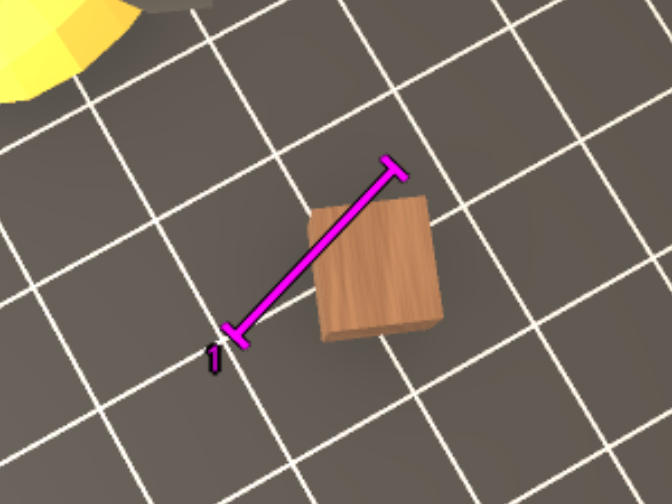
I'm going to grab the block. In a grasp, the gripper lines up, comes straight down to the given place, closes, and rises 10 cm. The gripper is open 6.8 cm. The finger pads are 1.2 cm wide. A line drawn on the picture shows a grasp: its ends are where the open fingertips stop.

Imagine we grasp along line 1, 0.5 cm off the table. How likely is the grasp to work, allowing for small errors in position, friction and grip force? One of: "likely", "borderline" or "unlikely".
unlikely
